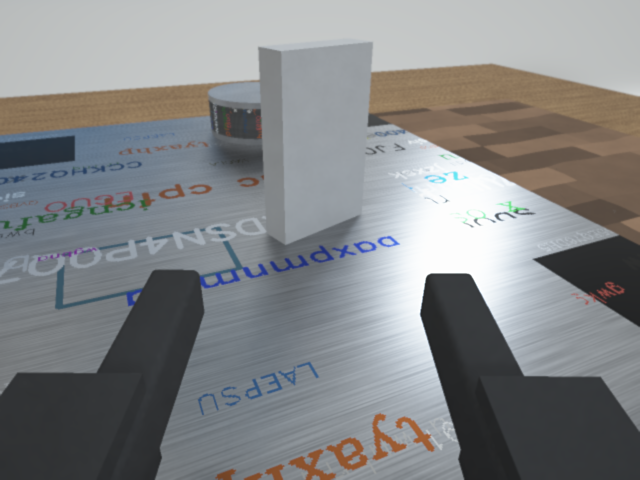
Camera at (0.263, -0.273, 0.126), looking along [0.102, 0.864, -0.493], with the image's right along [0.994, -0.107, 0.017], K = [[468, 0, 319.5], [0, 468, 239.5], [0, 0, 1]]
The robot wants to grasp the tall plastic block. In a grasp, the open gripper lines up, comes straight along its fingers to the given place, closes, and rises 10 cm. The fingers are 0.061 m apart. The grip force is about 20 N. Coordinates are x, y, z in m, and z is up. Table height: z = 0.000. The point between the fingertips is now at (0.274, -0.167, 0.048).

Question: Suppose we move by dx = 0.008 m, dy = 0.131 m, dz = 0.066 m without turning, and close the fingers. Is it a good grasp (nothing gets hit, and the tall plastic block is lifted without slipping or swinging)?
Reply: No

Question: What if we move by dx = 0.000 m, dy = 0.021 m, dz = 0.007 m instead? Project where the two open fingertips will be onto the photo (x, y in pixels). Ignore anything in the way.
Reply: (207, 233) and (405, 235)

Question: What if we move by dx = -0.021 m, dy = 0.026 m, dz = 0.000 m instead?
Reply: (146, 248) and (336, 250)
